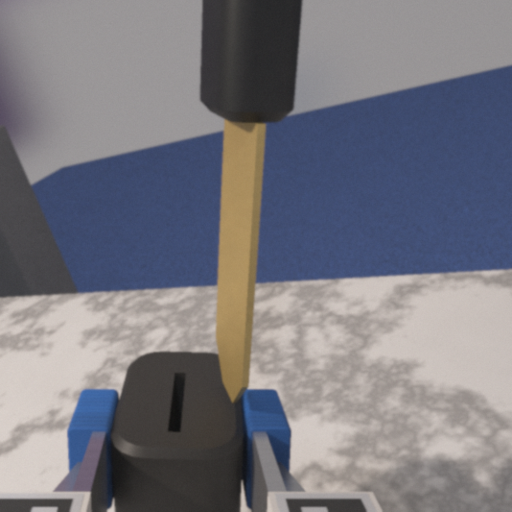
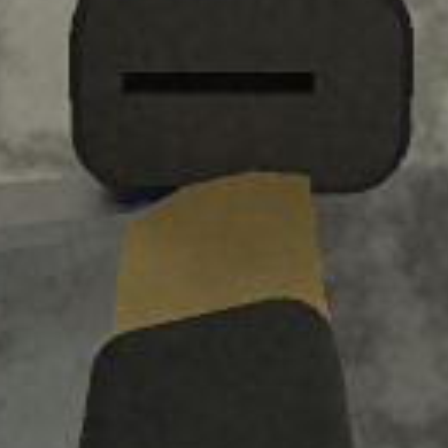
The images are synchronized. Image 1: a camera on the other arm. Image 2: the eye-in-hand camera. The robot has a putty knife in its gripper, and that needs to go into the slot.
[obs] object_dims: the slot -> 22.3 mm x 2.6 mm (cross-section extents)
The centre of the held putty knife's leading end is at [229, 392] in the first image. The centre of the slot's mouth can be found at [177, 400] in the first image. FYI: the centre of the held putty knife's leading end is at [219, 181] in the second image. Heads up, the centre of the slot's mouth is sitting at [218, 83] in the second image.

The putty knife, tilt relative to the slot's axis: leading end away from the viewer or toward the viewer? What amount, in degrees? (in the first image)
0 degrees
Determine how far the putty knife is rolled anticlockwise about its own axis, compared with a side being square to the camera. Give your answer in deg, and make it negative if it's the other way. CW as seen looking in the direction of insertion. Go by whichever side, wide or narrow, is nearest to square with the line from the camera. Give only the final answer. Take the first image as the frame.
+17
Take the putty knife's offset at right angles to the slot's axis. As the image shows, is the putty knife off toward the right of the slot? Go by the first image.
Yes
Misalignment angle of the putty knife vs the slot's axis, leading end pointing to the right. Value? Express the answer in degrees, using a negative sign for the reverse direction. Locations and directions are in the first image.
-1
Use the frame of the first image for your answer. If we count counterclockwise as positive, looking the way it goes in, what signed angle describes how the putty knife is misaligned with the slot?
14°
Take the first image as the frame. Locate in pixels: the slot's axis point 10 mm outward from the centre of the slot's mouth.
[177, 359]
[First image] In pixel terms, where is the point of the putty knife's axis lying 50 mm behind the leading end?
[241, 161]
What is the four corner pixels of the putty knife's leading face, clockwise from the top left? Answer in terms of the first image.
[222, 382], [226, 381], [235, 402], [232, 403]
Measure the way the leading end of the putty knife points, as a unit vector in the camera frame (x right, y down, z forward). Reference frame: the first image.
[-0.02, 0.94, 0.34]
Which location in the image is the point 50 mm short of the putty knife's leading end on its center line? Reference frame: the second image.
[217, 340]
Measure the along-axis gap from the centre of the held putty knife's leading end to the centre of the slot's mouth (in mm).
2.2 mm
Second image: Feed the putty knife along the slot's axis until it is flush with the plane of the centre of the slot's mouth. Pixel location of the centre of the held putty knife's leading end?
[219, 176]
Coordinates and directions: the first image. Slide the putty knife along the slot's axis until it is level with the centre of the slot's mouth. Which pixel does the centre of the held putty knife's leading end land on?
[229, 401]
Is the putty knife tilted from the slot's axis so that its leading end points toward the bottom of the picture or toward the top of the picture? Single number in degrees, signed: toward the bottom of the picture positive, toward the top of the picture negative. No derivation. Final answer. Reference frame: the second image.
-1
